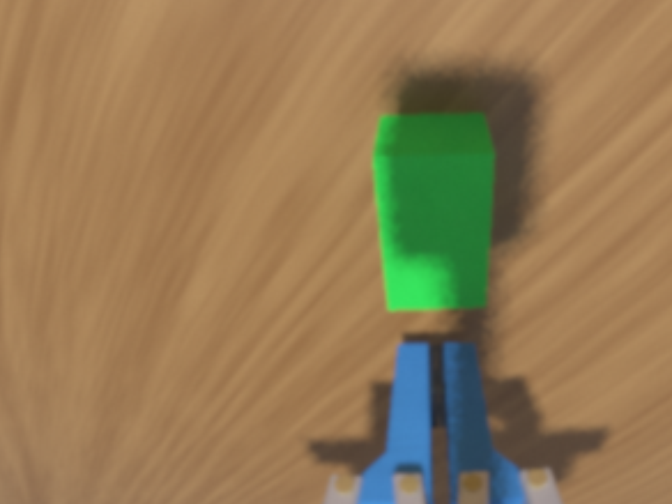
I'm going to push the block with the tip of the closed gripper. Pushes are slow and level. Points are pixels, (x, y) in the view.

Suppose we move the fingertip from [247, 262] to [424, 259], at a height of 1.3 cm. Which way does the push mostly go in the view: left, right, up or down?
right

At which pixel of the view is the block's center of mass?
[434, 214]

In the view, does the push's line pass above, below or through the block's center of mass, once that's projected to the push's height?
Below it

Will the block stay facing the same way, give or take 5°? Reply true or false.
false
